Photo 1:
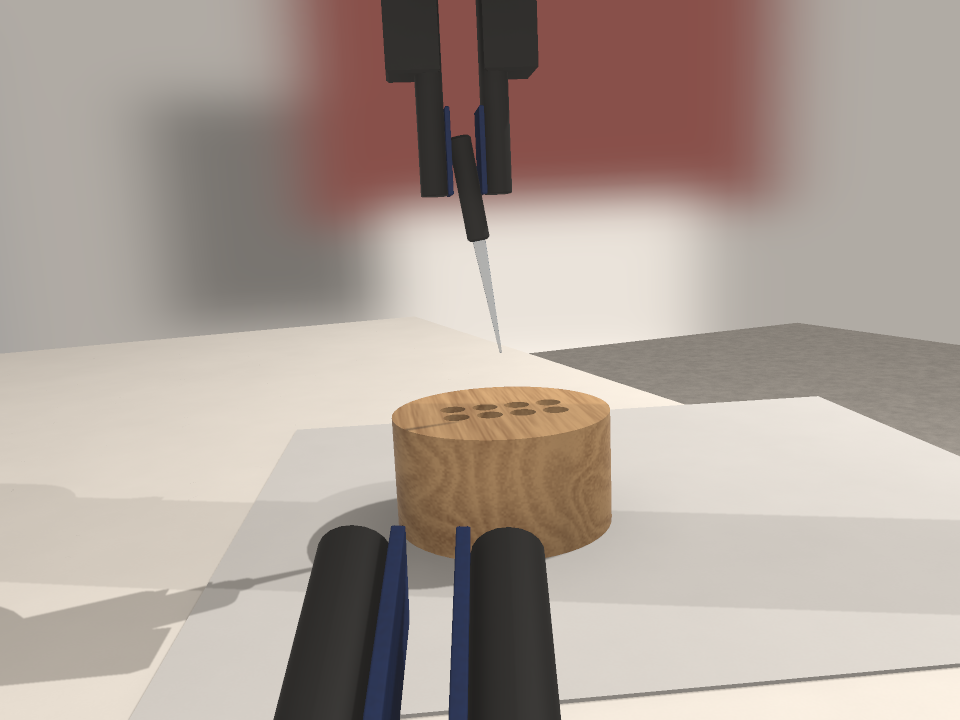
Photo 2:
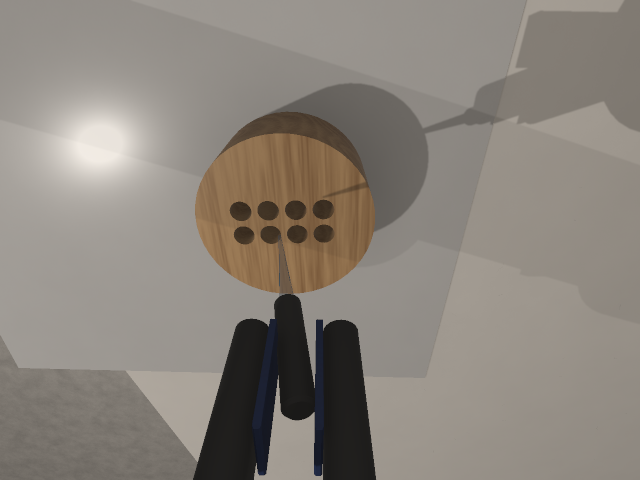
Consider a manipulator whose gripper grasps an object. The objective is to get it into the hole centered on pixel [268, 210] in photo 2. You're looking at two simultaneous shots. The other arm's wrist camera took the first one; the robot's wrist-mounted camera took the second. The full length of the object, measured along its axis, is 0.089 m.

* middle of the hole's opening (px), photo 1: (522, 412)
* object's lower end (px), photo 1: (500, 352)
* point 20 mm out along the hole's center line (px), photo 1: (521, 366)
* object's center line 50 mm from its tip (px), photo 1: (477, 233)
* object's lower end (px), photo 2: (279, 235)
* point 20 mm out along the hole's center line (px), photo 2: (262, 229)
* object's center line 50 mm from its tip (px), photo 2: (287, 308)
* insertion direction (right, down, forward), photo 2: [0.00, -0.51, 0.86]
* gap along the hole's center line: 26.3 mm
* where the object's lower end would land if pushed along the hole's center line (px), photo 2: (284, 210)
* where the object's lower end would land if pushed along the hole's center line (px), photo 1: (503, 413)
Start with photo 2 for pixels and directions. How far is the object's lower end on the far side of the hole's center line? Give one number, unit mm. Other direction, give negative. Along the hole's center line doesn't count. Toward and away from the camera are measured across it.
-2.5
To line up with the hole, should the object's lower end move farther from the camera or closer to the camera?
farther
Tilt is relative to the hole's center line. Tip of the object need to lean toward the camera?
Yes
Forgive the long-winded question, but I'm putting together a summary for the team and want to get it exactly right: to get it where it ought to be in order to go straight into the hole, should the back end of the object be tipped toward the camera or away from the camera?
Away
